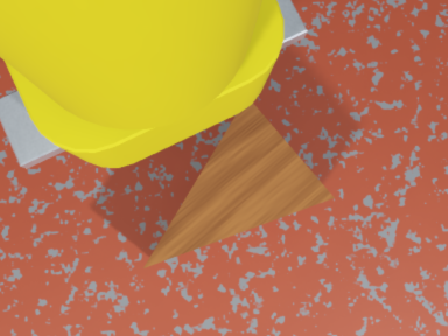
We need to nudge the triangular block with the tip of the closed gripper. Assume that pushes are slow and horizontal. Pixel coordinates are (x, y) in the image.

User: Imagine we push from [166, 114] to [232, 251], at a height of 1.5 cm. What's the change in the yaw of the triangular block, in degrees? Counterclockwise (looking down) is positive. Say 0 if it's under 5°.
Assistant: 42
